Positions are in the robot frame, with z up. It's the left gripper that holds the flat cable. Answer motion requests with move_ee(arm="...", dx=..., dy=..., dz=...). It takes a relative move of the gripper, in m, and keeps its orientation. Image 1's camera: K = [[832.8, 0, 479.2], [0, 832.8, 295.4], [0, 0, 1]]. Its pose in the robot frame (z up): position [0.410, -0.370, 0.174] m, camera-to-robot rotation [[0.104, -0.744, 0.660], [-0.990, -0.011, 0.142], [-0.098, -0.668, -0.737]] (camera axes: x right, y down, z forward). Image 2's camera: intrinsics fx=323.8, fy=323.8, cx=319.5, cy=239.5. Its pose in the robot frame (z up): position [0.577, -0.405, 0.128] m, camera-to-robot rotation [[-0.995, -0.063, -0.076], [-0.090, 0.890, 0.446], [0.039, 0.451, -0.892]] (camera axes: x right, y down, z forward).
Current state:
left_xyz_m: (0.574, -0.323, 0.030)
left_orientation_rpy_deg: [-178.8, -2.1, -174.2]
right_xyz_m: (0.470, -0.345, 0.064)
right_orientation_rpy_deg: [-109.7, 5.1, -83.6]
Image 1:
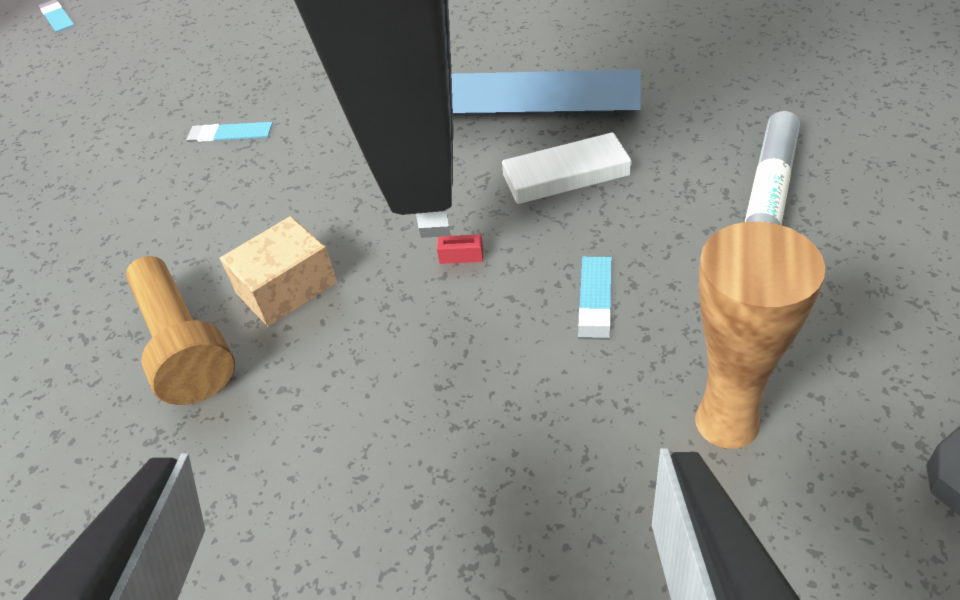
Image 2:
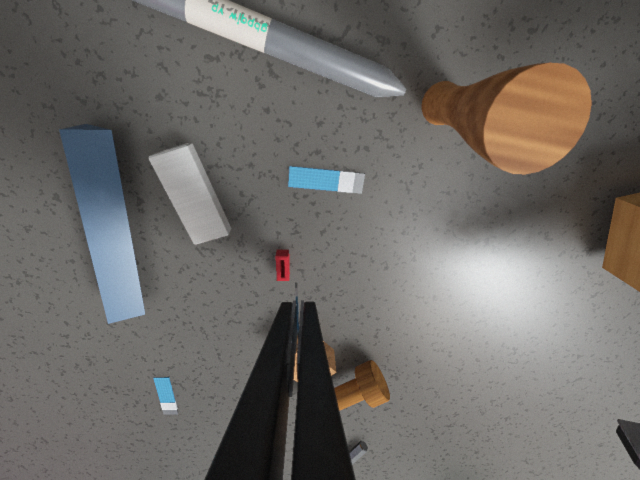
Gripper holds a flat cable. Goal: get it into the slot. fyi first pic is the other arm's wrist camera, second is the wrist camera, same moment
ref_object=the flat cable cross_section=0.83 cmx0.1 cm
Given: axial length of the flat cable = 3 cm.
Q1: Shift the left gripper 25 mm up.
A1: move_ee(arm="left", dx=0.000, dy=0.000, dz=0.025)
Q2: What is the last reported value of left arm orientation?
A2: [-178.8, -2.1, -174.2]
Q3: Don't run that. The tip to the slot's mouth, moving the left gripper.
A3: move_ee(arm="left", dx=0.007, dy=-0.005, dz=-0.008)
